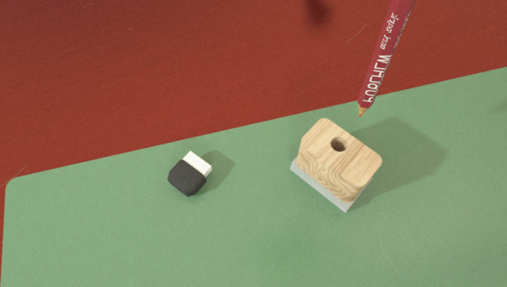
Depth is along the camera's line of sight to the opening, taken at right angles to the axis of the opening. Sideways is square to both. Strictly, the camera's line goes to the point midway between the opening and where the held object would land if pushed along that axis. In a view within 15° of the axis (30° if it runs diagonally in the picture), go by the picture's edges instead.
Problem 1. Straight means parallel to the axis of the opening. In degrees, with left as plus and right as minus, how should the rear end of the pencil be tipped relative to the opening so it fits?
-3°

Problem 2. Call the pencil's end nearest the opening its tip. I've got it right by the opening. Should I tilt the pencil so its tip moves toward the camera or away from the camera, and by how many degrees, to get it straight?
Tip toward the camera, 2°

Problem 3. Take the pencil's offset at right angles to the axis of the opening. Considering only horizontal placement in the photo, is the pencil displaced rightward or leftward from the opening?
It's displaced rightward.

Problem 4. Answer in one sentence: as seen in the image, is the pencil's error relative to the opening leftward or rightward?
Its error is rightward.
